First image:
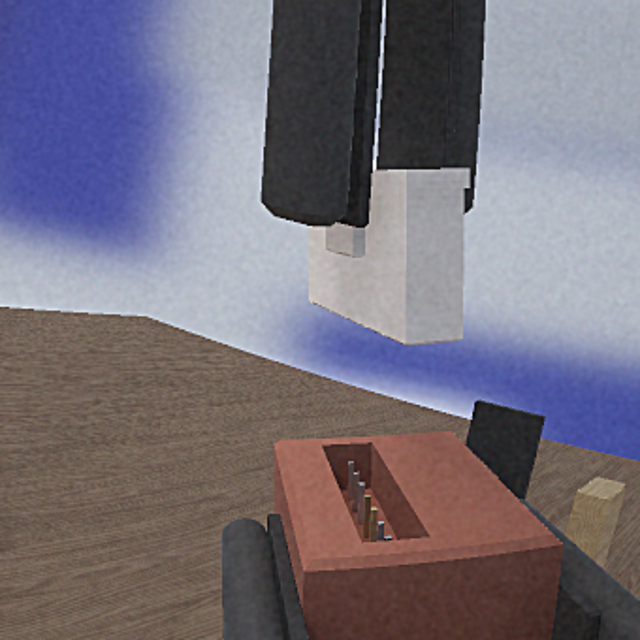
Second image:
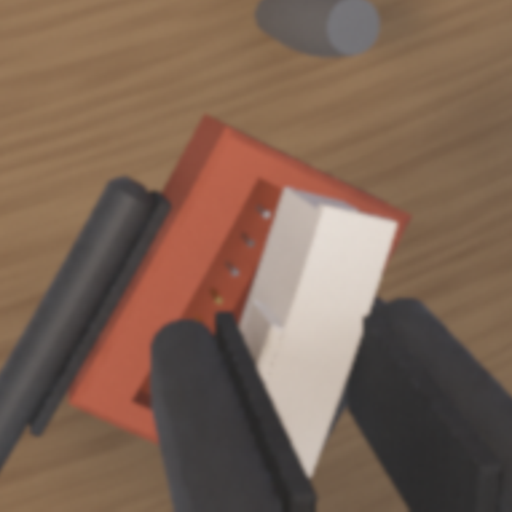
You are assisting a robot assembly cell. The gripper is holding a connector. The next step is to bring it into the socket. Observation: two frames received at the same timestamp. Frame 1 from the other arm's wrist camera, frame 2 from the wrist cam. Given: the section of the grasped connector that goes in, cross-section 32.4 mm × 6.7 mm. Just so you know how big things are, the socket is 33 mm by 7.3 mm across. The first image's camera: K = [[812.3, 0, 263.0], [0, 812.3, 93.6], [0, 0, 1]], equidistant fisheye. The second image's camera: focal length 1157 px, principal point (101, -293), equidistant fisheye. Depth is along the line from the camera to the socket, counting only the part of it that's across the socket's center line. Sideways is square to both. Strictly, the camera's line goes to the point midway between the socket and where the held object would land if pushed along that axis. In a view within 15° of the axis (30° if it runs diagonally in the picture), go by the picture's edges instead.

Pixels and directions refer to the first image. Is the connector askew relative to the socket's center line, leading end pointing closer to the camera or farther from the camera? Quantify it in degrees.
0°

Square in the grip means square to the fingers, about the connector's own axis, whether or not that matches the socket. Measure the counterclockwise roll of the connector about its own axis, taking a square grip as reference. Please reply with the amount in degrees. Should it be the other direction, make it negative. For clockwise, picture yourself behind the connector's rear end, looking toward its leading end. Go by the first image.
-19

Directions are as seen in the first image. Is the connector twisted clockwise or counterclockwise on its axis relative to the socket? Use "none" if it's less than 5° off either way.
counterclockwise

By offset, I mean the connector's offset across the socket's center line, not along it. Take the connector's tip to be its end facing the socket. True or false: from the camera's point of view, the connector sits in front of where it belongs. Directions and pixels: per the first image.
False
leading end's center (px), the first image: (375, 319)
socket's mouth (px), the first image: (367, 485)
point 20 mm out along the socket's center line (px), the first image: (371, 330)
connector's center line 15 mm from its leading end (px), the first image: (375, 197)
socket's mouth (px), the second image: (220, 303)
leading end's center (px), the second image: (268, 334)
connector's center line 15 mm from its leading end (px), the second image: (297, 374)
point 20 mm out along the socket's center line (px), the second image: (248, 347)
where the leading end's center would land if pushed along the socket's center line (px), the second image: (236, 290)
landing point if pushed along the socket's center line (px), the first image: (372, 477)
